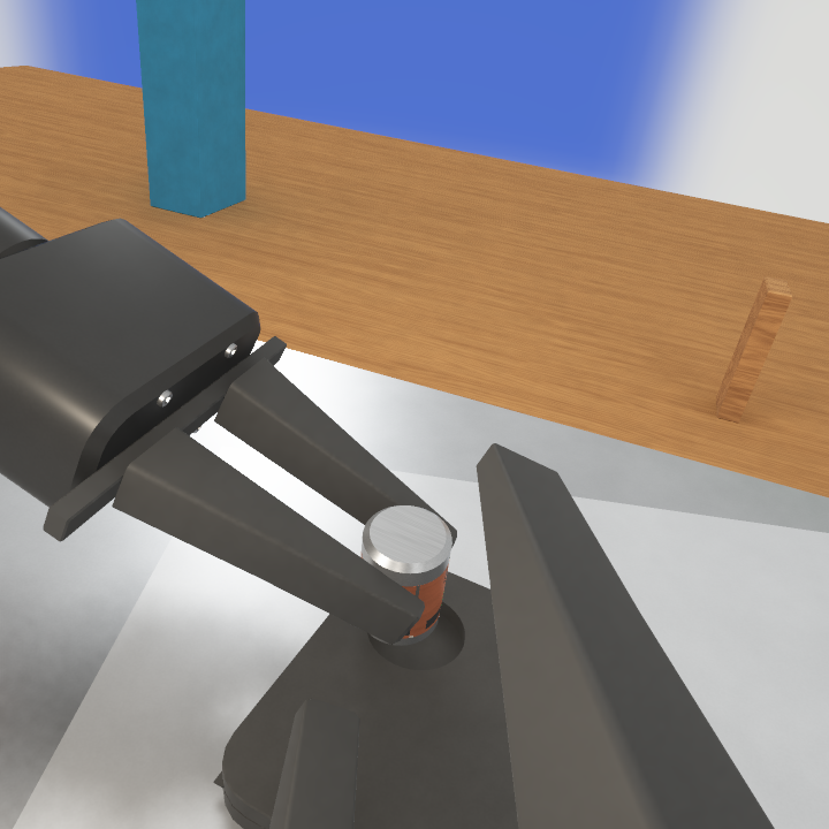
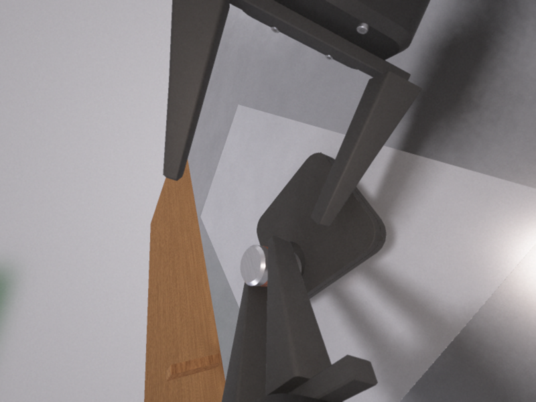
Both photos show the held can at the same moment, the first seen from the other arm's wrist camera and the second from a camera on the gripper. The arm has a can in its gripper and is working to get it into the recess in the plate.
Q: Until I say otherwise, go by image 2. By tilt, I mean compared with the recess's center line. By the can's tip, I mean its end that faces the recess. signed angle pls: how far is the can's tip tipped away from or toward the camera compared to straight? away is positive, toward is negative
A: +5.7°
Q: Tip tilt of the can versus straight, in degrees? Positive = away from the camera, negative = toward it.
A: +5.7°
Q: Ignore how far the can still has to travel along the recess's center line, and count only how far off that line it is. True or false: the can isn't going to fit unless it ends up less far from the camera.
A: False
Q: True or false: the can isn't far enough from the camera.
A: True
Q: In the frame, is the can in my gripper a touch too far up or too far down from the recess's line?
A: down
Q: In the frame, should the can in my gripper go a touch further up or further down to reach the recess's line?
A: up
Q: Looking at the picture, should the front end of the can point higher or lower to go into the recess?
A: higher
